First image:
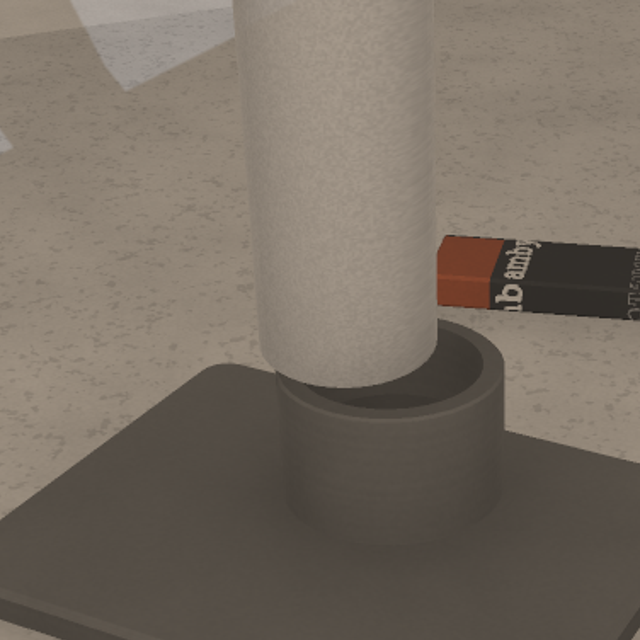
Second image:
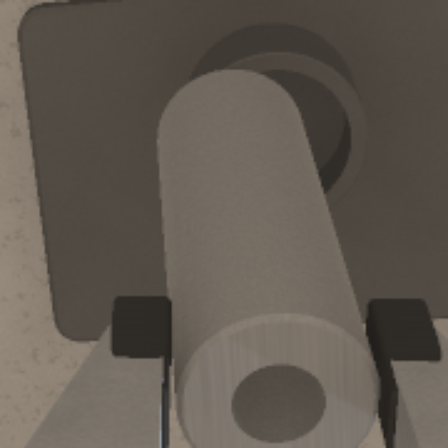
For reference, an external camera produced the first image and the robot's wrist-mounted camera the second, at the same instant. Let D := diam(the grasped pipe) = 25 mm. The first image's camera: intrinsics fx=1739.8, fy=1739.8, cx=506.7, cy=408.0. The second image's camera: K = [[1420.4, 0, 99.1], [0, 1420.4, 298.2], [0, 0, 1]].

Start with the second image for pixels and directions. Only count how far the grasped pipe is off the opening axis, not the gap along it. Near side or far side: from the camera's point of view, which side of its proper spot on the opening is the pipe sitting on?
Near side
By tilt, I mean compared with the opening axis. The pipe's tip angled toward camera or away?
toward
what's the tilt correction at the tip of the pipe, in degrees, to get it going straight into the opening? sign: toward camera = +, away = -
-5°
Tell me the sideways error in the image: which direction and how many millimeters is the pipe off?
Left, 8 mm
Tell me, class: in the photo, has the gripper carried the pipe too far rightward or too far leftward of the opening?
It has carried it too far leftward.
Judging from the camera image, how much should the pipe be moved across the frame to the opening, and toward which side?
8 mm toward the right
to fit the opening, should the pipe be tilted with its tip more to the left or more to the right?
right
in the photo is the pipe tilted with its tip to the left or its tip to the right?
left
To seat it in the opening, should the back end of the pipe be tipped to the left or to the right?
left
